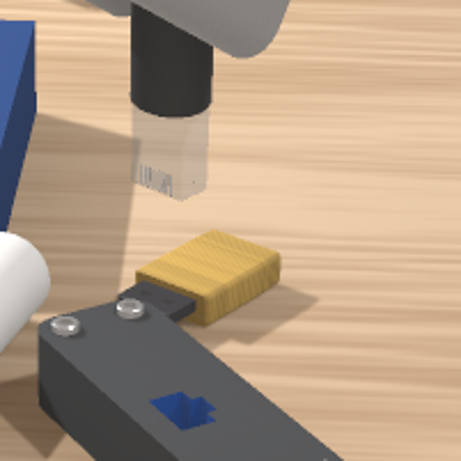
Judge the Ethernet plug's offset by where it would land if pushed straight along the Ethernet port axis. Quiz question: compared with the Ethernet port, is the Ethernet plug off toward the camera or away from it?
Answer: Away from it
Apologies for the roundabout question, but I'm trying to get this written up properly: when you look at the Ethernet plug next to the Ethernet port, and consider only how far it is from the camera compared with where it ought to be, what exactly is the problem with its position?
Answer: It's too far from the camera
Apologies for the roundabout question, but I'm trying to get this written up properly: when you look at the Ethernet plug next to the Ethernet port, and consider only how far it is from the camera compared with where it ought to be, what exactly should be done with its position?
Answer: Move it closer to the camera
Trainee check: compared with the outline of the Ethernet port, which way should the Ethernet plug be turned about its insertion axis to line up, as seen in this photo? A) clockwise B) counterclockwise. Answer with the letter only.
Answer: A
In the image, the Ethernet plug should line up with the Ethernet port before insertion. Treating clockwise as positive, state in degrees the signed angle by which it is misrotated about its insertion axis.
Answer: -17.1°
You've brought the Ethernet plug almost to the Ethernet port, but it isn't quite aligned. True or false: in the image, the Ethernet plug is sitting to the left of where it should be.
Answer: True
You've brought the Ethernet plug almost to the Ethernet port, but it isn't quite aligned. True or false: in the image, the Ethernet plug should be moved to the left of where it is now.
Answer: False
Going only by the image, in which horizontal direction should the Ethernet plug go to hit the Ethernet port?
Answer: Rightward
